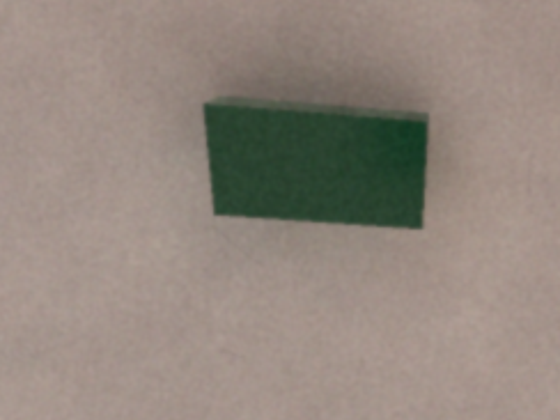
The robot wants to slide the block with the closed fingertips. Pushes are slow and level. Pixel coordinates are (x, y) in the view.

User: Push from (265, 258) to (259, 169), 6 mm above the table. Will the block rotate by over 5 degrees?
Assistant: Yes
